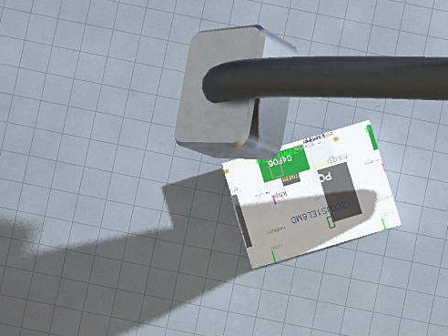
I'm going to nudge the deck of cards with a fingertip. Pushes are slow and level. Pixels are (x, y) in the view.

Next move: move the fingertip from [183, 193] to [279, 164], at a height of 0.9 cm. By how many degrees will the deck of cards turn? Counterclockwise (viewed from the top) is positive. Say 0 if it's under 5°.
-27

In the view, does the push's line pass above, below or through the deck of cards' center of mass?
Above it

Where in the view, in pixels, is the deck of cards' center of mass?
[309, 195]

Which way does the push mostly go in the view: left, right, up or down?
right
